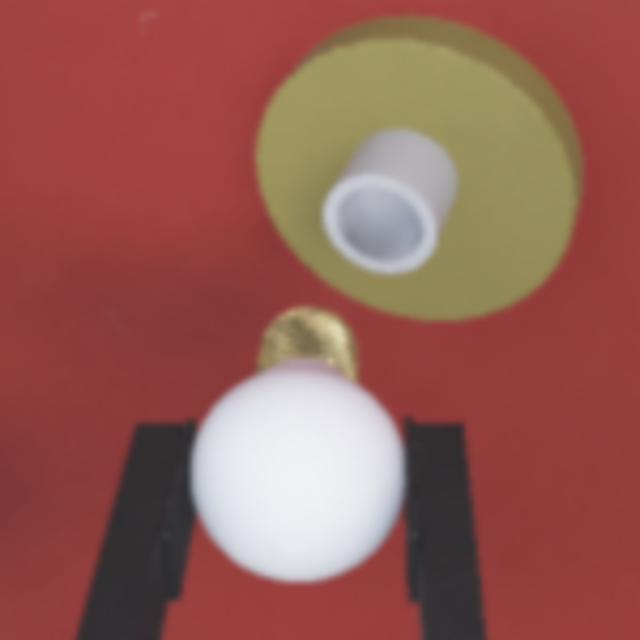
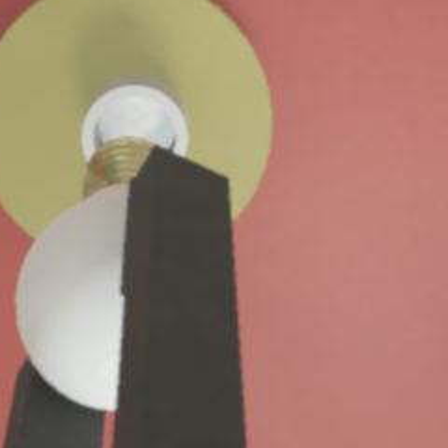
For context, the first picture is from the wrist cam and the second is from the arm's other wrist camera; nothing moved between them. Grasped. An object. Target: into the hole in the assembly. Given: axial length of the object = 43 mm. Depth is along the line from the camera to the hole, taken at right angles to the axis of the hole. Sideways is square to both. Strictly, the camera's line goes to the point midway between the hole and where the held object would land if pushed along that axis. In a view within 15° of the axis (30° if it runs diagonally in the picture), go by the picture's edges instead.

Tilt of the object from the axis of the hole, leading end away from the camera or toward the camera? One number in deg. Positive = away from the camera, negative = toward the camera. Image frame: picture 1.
15
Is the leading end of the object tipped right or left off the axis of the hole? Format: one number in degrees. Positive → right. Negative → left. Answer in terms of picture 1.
-12
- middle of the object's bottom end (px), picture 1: (309, 347)
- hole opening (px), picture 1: (379, 225)
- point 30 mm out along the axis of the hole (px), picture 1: (321, 339)
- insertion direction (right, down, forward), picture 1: [0.31, -0.49, 0.82]
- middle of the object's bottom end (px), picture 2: (130, 173)
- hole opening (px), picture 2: (134, 138)
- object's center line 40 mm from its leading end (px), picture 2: (115, 351)
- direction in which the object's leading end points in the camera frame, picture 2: [0.02, -0.36, 0.93]
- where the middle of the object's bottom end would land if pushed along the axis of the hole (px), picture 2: (138, 133)
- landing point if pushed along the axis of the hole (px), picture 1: (373, 222)
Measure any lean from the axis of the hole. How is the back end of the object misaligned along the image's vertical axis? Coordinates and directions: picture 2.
Tilted down
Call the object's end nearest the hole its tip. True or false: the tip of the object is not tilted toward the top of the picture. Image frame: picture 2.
False
